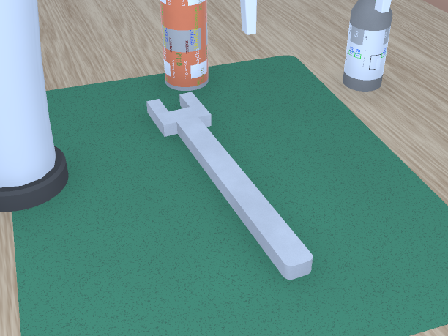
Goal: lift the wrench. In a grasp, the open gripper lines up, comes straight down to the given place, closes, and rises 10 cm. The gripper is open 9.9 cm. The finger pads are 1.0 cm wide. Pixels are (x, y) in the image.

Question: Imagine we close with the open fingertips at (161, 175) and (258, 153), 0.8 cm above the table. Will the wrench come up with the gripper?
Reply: Yes.
